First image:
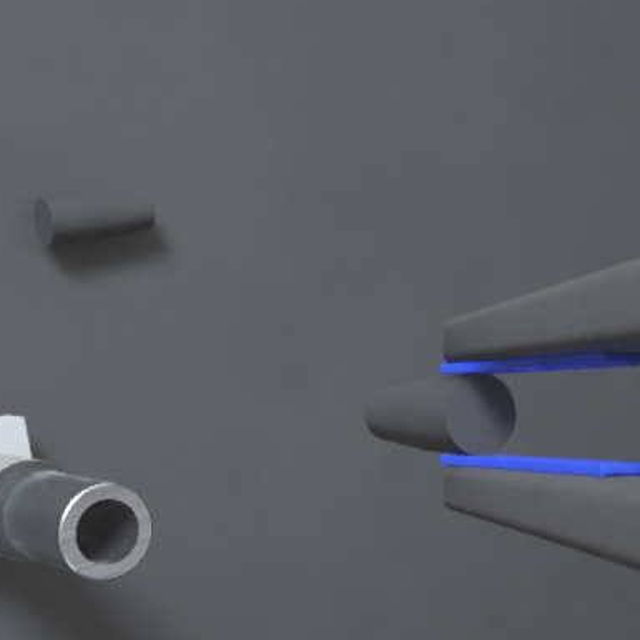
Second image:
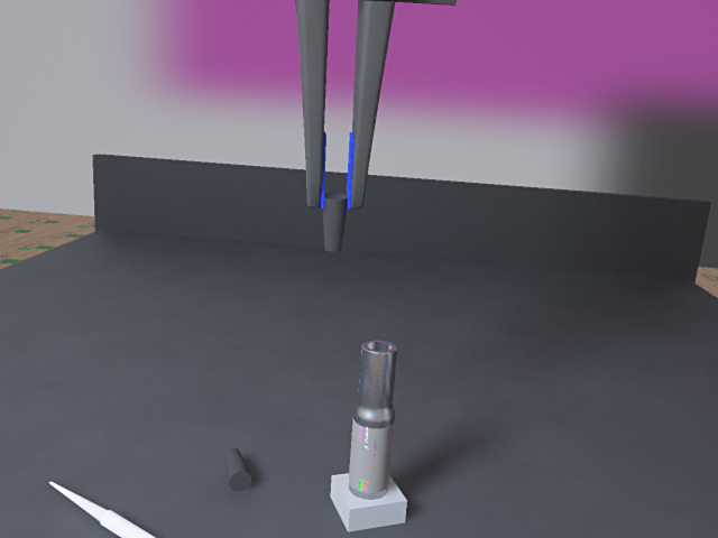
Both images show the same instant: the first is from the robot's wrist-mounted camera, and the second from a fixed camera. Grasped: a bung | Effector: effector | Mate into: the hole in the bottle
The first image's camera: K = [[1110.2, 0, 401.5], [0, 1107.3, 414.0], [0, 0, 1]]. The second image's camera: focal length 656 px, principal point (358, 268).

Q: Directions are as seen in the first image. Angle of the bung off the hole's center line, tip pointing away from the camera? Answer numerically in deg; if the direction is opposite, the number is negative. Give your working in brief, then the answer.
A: If it were straight, the bung would be seen about 37° from end-on
It's seen about 28° from end-on
Its back end leans 37 - 28 = 9° closer to the camera, so its tip points farther from the camera
Answer: +9
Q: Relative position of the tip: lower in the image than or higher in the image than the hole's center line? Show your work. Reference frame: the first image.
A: Tip at (387, 414), hole at (107, 532)
Gap along the axis ≈ 43.7 mm
Pushed straight in, it lands at (259, 408)
Its miss has a component of 144.5 px up in the image
Scale that way ≈ 5.08 px/mm
Offset = 144.5 / 5.08 = 28.4 mm
Answer: higher
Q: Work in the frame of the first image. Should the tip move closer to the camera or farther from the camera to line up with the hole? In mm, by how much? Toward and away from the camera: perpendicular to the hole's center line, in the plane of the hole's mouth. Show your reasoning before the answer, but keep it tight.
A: The first image: tip at (387, 414), hole at (107, 532)
The second image: tip at (333, 248), hole at (379, 346)
Let g be the gap along the axis, d the offset away from the first image's camera, and s the offset downward in the first image
s ≈ -28.4 mm
In the first image it looks 39.2 mm out along the axis: 0.41 g + 0.9 d + 0.15 s = 39.2
In the second image it looks 50.6 mm out along the axis: 0.93 g + 0.36 d + 0.01 s = 50.6
Solving: g = 43.7 mm, d = 28.4 mm
Answer: closer, 28.4 mm
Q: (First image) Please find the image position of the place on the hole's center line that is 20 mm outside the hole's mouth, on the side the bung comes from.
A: (154, 545)
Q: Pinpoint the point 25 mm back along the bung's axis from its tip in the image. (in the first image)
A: (464, 414)
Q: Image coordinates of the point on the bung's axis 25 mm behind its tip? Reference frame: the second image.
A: (335, 204)
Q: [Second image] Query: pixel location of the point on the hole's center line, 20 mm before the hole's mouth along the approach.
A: (382, 309)
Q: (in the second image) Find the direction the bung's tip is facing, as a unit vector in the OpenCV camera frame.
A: [-0.06, 0.91, 0.40]
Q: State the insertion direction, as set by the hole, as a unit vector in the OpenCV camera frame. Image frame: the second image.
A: [-0.07, 0.97, 0.25]
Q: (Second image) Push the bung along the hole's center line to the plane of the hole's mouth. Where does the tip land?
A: (328, 324)
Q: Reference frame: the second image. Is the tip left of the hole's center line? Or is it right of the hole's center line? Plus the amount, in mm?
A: left, 28.2 mm
